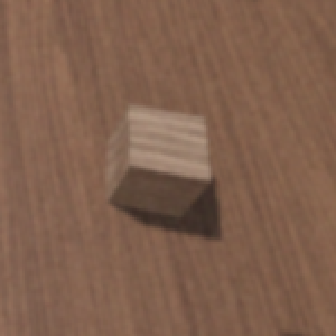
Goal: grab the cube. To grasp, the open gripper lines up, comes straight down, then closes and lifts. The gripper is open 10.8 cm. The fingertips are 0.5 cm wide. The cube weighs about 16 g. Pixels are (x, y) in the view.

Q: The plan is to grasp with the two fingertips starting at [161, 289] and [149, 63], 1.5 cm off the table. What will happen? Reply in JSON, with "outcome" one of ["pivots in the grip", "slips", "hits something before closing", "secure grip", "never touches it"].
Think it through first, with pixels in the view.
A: Way in: clear.
The fingers overlap it by 1.5 cm from their tips.
Width at the pads: 2.9 cm
Once gripped, the pads press on it head-on.
Weight: about 16 g
Center of mass: [154, 160], 0.0 cm horizontally from the middle of where it's gripped
The pads can hold that.
Answer: {"outcome": "secure grip"}
